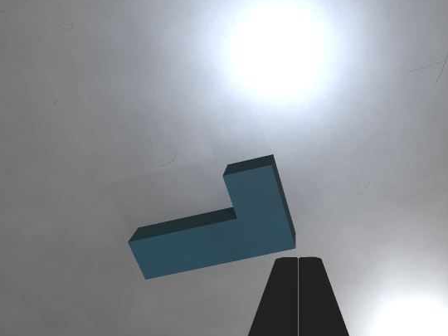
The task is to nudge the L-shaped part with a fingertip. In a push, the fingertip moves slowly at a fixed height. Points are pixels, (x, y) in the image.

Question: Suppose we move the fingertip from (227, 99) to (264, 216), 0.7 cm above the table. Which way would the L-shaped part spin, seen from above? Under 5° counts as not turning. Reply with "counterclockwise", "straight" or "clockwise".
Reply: clockwise
